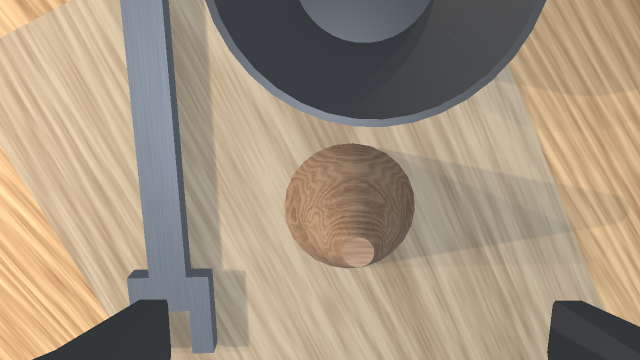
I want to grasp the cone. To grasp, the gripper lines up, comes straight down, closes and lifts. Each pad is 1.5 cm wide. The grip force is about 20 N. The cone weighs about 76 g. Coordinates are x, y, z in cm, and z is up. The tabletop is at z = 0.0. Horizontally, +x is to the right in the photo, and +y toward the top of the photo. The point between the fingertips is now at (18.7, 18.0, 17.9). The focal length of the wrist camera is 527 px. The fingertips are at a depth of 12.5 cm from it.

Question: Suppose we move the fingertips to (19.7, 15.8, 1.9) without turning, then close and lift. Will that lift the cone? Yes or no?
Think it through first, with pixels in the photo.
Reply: Open fingertips: (272, 212) and (438, 212)
Their height above the table: 1.9 cm
Way in: clear.
The fingers overlap it by 5.1 cm from their tips.
Width at the pads: 5.8 cm
Once gripped, the pads press on it about 25° from head-on.
Weight: about 76 g
Center of mass: (351, 218), 0.3 cm horizontally from the middle of where it's gripped
The pads can hold that.
Answer: Yes
